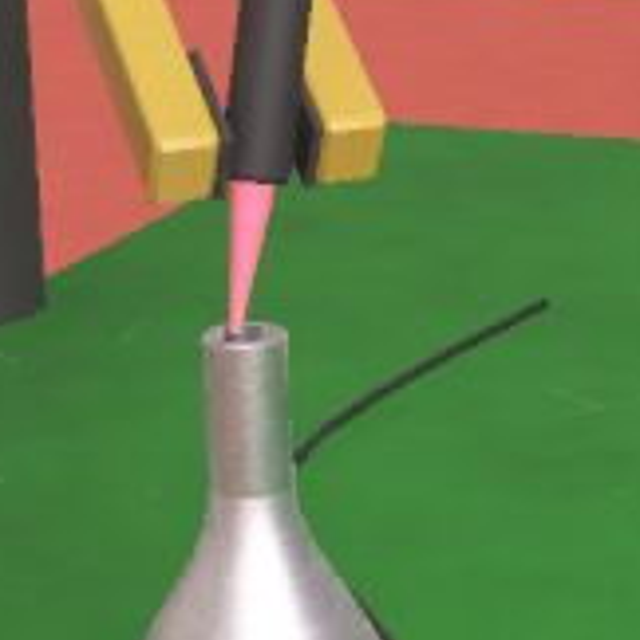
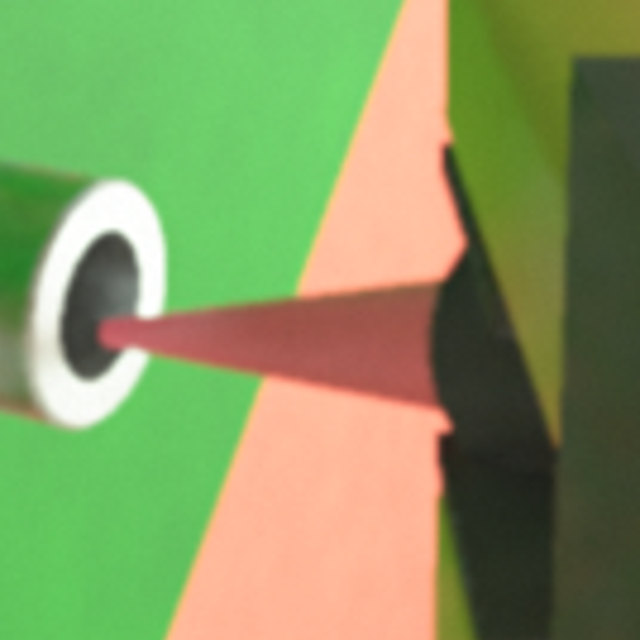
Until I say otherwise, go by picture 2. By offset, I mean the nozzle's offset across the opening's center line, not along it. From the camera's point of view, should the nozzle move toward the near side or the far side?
Toward the near side.
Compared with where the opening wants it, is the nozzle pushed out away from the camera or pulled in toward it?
Pushed out
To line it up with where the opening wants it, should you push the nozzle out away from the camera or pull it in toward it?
Pull in
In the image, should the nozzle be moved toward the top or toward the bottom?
Top
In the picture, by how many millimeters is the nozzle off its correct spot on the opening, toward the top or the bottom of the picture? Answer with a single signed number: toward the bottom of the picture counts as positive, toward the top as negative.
+1 mm
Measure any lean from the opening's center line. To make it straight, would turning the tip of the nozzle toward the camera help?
Yes
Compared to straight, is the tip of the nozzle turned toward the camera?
No
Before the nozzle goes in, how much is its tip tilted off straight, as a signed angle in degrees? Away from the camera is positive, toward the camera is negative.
+12°
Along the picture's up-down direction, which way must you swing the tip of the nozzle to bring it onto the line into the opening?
Upward
